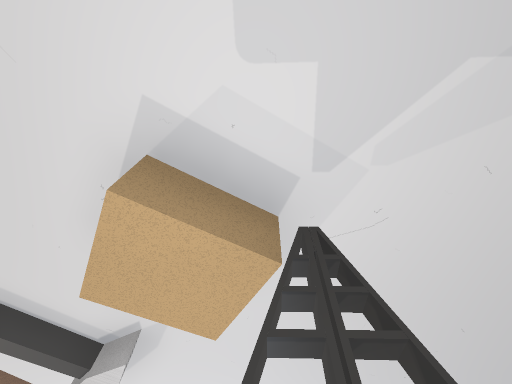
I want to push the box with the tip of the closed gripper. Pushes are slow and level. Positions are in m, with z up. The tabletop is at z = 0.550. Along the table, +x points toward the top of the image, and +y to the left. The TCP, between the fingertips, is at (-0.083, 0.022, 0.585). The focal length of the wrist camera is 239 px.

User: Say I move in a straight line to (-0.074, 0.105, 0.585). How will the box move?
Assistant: It slides, and turns counterclockwise by about 15° (seen from above).

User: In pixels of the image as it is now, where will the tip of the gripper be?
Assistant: (139, 217)

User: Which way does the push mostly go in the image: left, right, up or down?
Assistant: left
